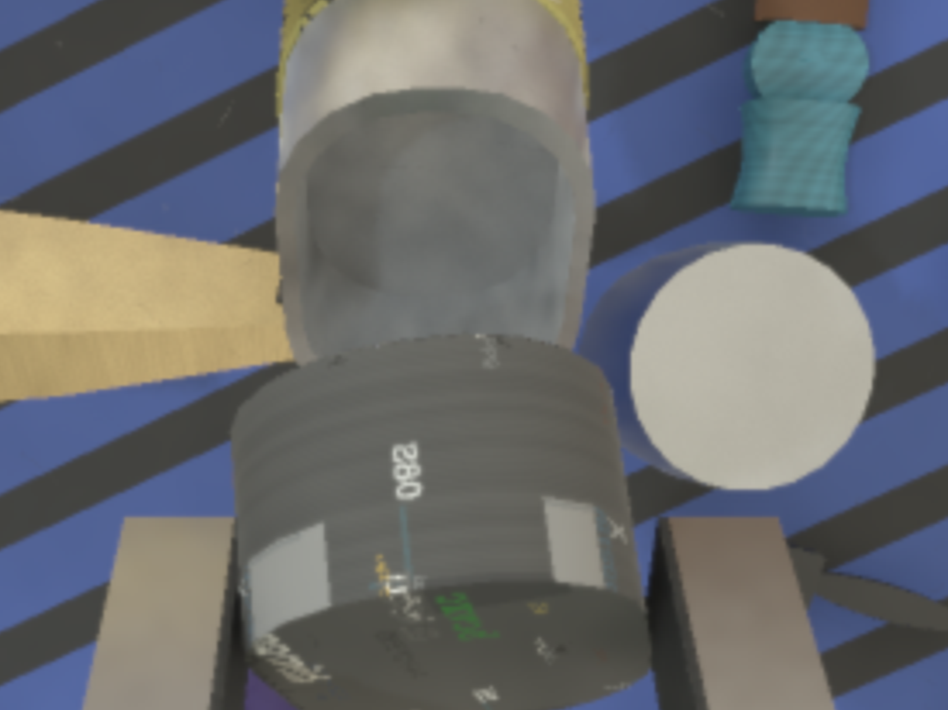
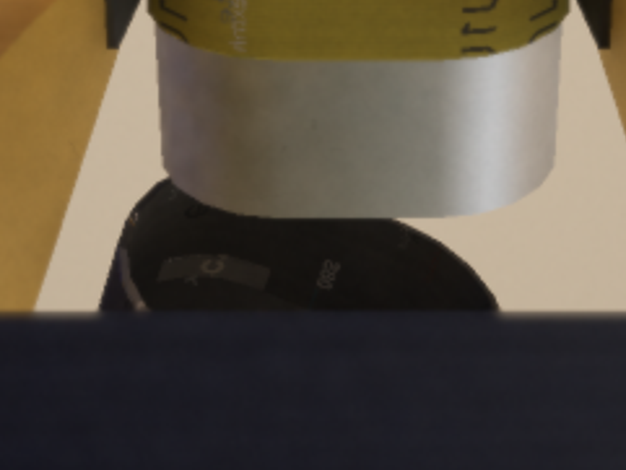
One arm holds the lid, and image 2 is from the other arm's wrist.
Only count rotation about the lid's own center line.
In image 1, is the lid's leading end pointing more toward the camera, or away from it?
Away
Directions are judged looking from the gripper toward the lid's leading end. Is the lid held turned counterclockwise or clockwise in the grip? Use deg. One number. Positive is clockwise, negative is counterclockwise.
-11
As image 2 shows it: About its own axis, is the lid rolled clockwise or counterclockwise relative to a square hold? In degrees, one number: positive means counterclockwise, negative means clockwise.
-11
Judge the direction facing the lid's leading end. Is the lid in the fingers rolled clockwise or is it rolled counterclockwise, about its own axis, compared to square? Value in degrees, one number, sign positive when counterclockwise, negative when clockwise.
-11
